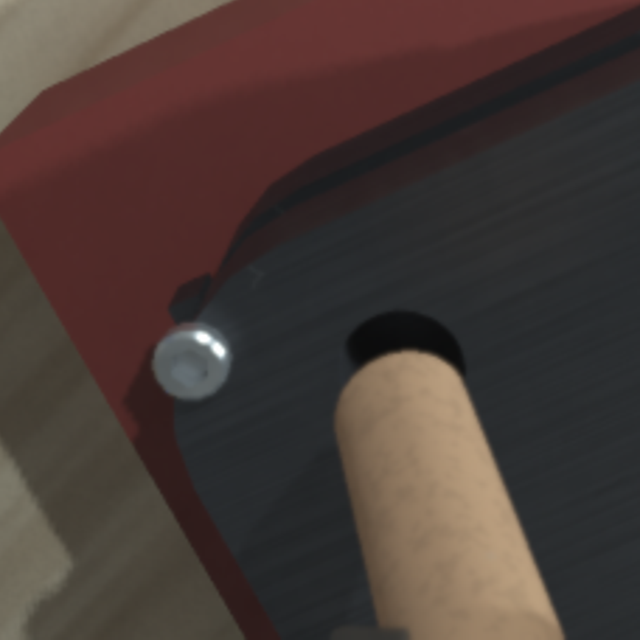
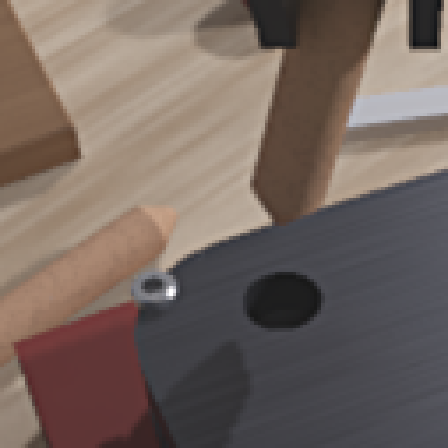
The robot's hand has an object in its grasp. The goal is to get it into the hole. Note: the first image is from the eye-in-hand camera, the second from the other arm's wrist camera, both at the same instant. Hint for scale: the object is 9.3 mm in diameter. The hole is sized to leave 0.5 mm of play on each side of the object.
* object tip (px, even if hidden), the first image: (389, 373)
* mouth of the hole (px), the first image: (402, 369)
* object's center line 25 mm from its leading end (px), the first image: (458, 597)
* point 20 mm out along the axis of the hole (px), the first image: (376, 523)
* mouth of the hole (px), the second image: (282, 300)
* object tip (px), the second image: (280, 218)
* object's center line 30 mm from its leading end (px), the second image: (330, 35)
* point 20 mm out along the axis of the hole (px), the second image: (271, 186)
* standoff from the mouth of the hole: 9.6 mm
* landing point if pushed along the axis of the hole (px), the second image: (284, 271)
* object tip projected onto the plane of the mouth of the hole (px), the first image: (400, 310)
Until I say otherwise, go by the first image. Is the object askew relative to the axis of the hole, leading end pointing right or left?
left
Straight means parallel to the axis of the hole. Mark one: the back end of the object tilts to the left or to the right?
right
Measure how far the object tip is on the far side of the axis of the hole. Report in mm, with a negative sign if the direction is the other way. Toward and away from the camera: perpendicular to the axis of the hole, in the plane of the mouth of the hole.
-5.0
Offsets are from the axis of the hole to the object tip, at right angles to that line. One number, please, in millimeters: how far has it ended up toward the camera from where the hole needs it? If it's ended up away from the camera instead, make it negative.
+5.0 mm
